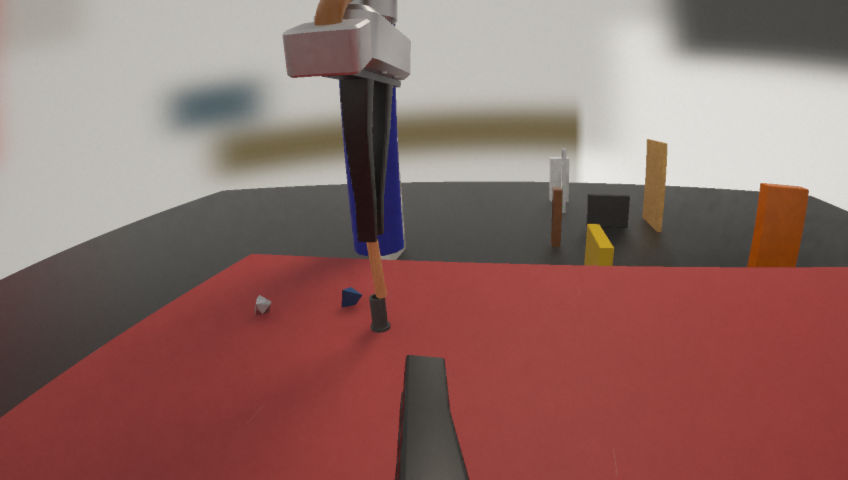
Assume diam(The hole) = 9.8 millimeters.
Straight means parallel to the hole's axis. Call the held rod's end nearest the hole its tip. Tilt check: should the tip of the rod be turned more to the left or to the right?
left
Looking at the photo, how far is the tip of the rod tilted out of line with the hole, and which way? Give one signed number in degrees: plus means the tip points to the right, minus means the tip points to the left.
3°
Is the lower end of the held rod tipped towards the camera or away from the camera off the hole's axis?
Away
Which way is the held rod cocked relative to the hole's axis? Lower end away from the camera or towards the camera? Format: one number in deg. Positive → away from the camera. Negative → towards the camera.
9
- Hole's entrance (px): (376, 296)
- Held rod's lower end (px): (381, 295)
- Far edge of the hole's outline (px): (376, 294)
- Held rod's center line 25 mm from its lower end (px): (377, 272)
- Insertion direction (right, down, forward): [0.06, 0.95, 0.31]
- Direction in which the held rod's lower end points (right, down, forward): [0.09, 0.88, 0.46]
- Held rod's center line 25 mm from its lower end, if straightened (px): (378, 269)
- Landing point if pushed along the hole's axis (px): (381, 296)
